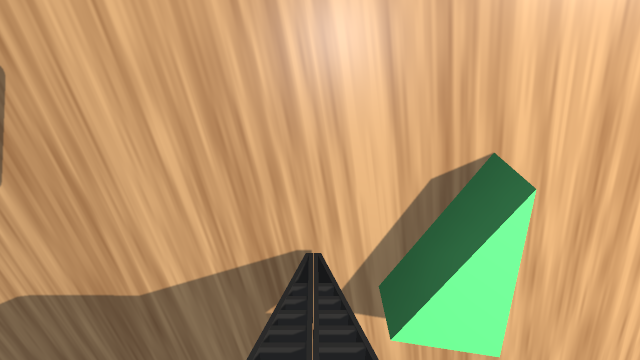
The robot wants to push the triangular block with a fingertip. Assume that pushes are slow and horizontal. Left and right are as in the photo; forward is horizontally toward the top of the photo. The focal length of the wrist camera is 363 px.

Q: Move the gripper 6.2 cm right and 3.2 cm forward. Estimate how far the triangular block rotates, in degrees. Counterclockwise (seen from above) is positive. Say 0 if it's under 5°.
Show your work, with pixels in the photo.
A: The push goes from [313, 268] to [477, 200].
In the photo, it goes mostly right.
The center of mass is at [457, 276]. Projected to the push's height, it's at [448, 260].
The push's line passes above the center of mass.
Pushing right, above the center of mass, turns it clockwise.
Answer: -24

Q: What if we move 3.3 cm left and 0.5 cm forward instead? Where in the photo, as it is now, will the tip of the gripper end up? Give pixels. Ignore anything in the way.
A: [232, 259]

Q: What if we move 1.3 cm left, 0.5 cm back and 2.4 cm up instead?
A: [277, 323]
